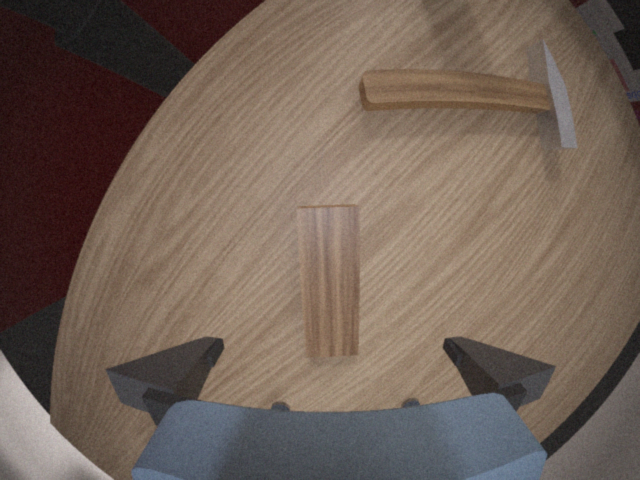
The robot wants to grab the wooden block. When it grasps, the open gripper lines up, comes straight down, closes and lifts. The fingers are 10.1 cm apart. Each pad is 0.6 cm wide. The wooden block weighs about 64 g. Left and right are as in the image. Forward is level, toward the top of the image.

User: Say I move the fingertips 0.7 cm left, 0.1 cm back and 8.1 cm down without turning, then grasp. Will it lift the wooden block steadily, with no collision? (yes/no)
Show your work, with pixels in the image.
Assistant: Open fingertips: [252, 282] and [389, 284]
Their height above the table: 1.3 cm
Way in: clear.
The fingers overlap it by 1.1 cm from their tips.
Width at the pads: 3.9 cm
Once gripped, the pads press on it head-on.
Weight: about 64 g
Center of mass: [330, 284], 0.0 cm horizontally from the middle of where it's gripped
The pads can hold that.
Answer: yes

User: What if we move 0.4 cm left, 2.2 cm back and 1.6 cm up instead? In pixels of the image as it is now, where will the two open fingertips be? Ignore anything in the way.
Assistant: [213, 399] and [437, 399]

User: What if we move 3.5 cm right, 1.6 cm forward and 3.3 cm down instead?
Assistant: [303, 287] and [475, 283]
